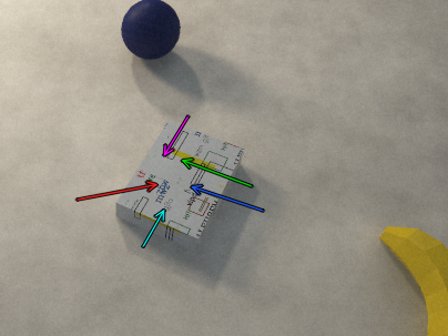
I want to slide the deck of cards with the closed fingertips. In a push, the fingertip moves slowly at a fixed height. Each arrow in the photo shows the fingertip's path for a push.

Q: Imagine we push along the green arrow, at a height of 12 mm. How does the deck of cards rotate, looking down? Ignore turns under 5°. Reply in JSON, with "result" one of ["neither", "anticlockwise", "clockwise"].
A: {"result": "anticlockwise"}

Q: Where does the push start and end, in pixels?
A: From [251, 186] to [182, 160]
